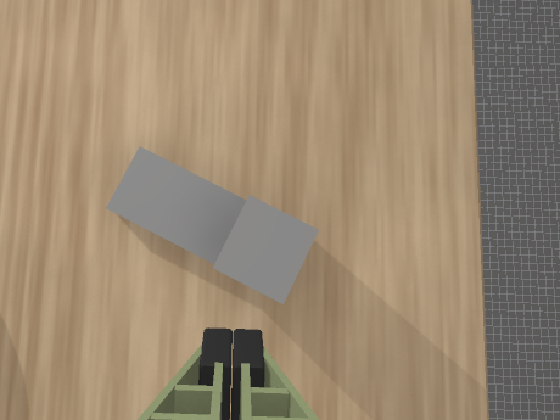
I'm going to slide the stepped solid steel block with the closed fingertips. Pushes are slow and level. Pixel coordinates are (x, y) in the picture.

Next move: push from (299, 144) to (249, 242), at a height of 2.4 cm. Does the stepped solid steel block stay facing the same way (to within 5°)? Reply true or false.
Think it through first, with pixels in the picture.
In the picture, it goes mostly down.
The center of mass is at (232, 232).
The push's line passes right of the center of mass.
Pushing down, right of the center of mass, turns it clockwise.
Answer: false
